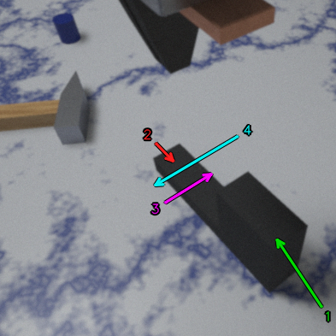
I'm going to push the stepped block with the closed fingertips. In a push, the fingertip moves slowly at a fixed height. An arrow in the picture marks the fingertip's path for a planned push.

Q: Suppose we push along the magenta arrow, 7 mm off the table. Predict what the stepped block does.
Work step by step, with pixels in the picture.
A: The push goes from (165, 202) to (210, 174).
In the picture, it goes mostly right.
The center of mass is at (238, 218). Projected to the push's height, it's at (238, 231).
The push's line passes above the center of mass.
Pushing right, above the center of mass, turns it clockwise.
Answer: It slides, and turns clockwise by about 35° (seen from above).
